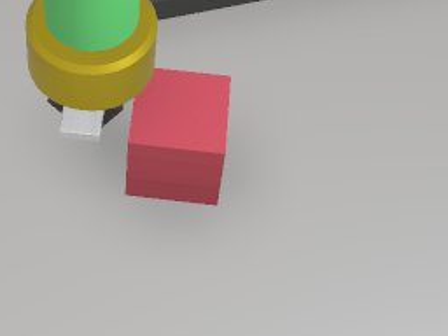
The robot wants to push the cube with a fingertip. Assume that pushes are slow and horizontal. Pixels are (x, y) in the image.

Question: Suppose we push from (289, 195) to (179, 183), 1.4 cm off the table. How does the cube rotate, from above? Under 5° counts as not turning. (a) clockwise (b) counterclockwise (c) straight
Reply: a
